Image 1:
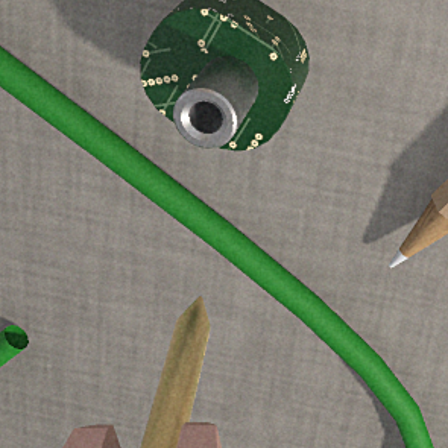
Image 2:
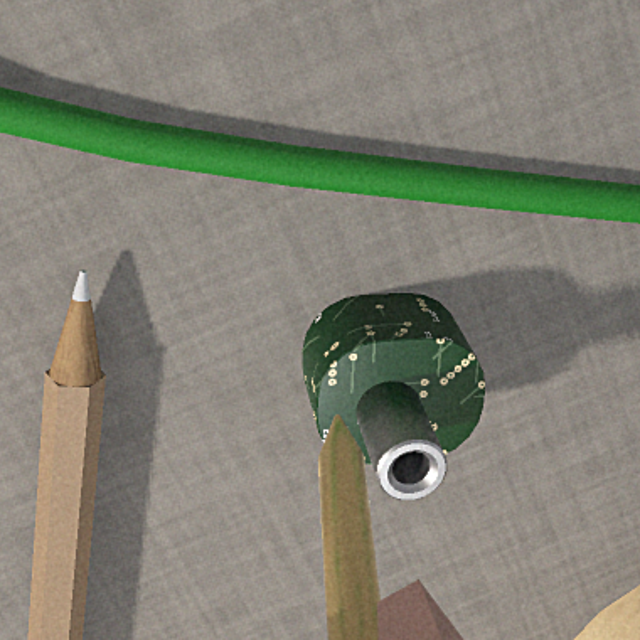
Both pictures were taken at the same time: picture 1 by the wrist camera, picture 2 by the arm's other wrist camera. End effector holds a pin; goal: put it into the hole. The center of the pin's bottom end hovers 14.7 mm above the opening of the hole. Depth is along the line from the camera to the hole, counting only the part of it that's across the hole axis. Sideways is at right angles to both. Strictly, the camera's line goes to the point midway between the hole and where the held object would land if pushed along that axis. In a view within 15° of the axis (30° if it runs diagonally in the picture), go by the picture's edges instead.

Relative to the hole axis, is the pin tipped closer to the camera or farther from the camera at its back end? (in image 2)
farther
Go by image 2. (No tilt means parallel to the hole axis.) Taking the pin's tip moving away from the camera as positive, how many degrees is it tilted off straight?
-2°
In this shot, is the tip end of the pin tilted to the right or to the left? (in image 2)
It's tilted to the right.
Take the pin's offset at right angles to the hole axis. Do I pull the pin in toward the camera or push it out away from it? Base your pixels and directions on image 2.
Push it out away from the camera, 23.0 mm.
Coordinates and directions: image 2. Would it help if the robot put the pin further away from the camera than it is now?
Yes
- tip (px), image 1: (200, 298)
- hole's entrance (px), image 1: (204, 119)
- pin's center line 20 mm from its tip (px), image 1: (179, 377)
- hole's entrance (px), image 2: (412, 471)
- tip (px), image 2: (337, 417)
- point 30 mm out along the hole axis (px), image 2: (474, 628)
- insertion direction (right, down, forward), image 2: [-0.17, -0.39, 0.91]
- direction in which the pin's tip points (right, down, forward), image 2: [-0.05, -0.46, 0.89]
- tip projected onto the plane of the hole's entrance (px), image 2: (318, 355)
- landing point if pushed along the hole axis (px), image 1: (223, 251)
